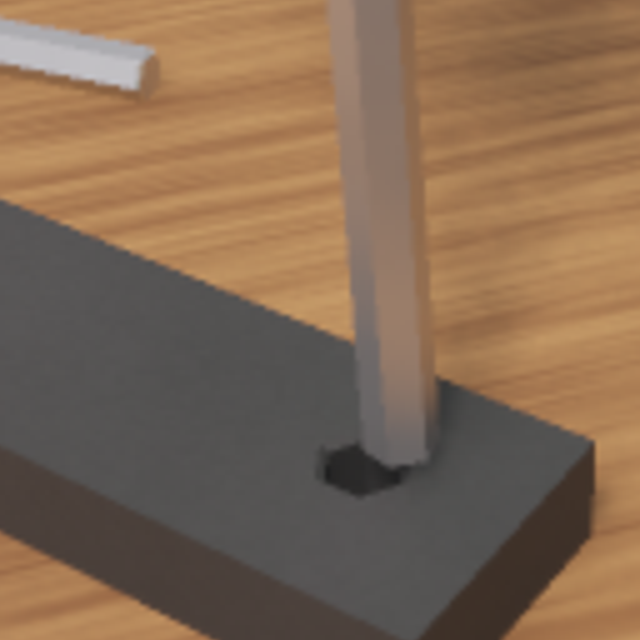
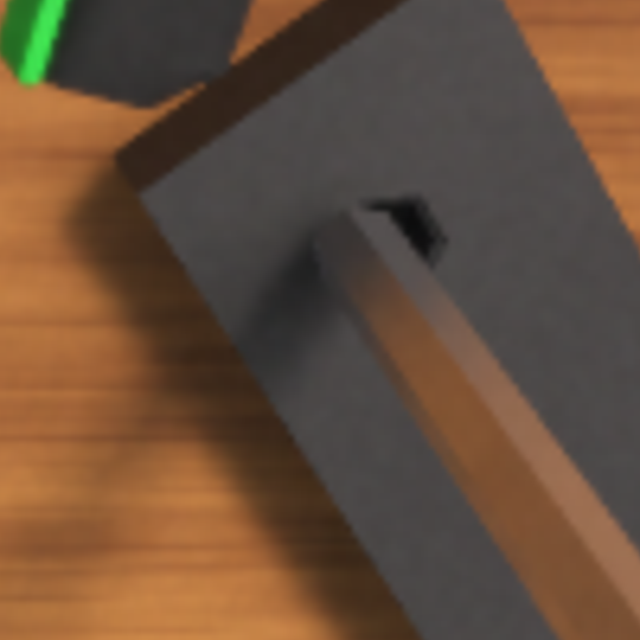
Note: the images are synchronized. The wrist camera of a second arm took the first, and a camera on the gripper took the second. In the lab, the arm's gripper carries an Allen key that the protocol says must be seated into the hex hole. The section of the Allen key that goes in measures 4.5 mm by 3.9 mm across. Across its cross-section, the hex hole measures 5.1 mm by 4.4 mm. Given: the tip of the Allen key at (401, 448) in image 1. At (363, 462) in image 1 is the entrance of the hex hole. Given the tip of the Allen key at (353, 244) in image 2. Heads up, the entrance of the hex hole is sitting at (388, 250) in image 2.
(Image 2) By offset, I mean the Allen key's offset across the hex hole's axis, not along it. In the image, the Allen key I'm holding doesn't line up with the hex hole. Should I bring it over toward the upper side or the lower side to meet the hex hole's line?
lower

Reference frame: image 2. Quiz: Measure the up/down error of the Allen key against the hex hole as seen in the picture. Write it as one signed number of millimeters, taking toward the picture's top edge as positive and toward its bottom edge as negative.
+0.6 mm
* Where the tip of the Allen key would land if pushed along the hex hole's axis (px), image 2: (348, 239)
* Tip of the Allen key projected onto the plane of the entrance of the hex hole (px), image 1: (402, 459)

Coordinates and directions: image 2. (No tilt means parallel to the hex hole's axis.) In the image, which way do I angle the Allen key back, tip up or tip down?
Tip down

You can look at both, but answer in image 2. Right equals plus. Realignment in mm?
2.2 mm

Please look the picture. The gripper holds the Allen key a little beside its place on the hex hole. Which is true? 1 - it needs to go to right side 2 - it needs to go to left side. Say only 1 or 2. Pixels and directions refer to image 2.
1
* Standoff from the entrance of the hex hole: 0.9 mm
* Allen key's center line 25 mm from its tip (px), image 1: (374, 69)
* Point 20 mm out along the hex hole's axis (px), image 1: (353, 177)

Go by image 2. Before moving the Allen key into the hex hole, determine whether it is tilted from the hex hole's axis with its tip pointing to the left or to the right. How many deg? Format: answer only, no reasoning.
Left, 1°

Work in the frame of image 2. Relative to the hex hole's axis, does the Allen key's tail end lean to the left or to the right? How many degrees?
Right, 1°
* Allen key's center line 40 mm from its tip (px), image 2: (606, 607)

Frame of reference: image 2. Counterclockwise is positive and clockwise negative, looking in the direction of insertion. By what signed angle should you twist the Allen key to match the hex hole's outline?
+16°
